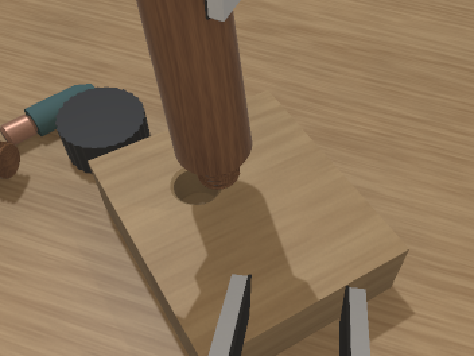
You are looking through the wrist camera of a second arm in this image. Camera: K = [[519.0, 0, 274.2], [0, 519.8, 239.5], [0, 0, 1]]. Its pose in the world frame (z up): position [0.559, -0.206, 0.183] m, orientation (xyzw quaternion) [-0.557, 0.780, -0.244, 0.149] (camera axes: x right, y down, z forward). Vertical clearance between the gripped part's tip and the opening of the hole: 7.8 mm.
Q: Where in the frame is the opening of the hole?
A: [196, 184]

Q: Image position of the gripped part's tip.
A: [218, 173]

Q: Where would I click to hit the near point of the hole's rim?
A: [198, 202]

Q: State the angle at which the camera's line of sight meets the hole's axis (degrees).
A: 40°

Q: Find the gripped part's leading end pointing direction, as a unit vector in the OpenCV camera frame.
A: [0.03, 0.50, 0.87]

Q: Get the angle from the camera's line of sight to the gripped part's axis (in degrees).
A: 38°

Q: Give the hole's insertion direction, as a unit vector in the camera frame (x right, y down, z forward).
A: [-0.04, 0.55, 0.84]

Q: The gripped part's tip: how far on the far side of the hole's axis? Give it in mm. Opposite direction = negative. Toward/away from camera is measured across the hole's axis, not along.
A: -2

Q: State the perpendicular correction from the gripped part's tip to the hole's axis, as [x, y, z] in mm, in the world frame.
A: [3.8, 8.1, 0.0]

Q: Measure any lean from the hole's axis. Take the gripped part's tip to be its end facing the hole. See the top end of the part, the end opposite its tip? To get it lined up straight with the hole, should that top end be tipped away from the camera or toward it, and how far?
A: Away from the camera, 3 degrees.

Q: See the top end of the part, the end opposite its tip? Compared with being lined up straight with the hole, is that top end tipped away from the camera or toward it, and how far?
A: Toward the camera, 3 degrees.

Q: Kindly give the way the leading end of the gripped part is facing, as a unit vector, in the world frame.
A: [0.03, -0.08, -1.00]

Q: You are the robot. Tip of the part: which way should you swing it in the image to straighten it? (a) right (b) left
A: b

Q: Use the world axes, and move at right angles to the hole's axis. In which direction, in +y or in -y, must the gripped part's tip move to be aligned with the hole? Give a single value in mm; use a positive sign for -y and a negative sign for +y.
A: -8
